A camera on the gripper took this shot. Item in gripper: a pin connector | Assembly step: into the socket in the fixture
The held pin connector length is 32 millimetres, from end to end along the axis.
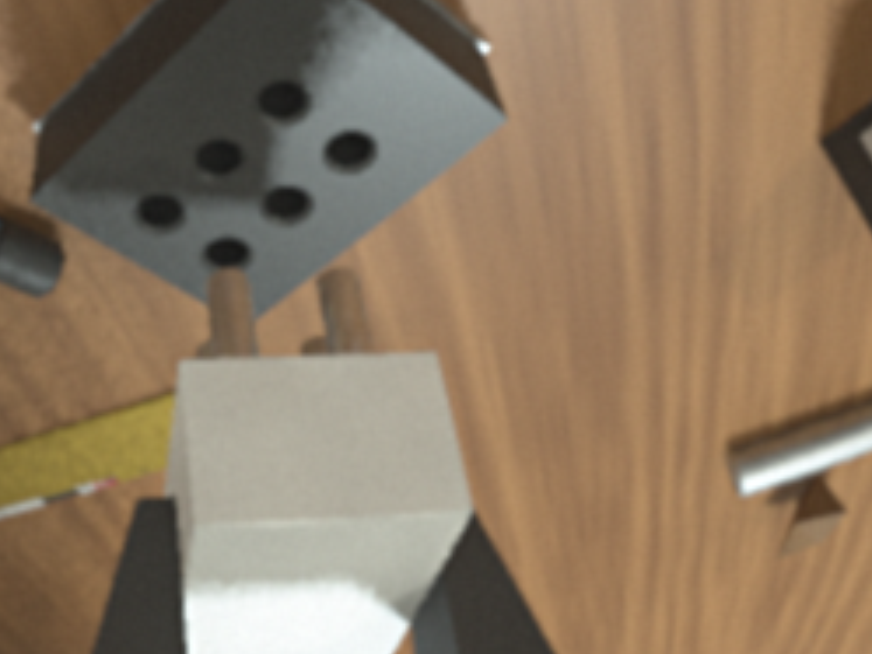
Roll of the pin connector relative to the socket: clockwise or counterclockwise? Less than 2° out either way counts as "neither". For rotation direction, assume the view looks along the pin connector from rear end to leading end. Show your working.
Across its leading end, its midline runs from (202, 350) to (334, 347)
Matched to the socket, that would run from (219, 325) to (314, 370)
So it's rolled about 37° counterclockwise
=> counterclockwise
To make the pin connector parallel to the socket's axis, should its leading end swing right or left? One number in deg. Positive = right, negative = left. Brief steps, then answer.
Leading end at (268, 349)
30 mm back along its center line: (301, 587)
If it were straight, that would be at (283, 575)
The difference has a component of 17.3 px right
At about 10.06 px/mm, that's 17.3 / 10.06 = 1.7 mm
Its rear end leans asin(1.7 / 30) = 3° that way, so its leading end points left
=> 3
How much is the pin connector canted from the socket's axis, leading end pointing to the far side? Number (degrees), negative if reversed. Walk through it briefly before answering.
If it were straight, the pin connector would be seen about 48° from end-on
It's seen about 54° from end-on
Its rear end leans 54 - 48 = 6° to the far side, so its leading end points to the near side
=> -6
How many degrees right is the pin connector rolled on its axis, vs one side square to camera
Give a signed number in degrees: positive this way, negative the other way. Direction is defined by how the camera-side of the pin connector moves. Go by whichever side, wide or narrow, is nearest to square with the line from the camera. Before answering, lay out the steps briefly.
Across its leading end, its midline runs from (202, 350) to (334, 347)
Square to the camera, that would run from (202, 359) to (334, 338)
So it's rolled about 12° right
=> 12
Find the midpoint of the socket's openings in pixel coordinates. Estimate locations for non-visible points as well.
(253, 184)
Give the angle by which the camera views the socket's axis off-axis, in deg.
41
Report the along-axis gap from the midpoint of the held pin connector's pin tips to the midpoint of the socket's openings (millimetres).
28.6
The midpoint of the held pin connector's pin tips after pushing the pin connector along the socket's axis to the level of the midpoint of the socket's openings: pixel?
(255, 185)
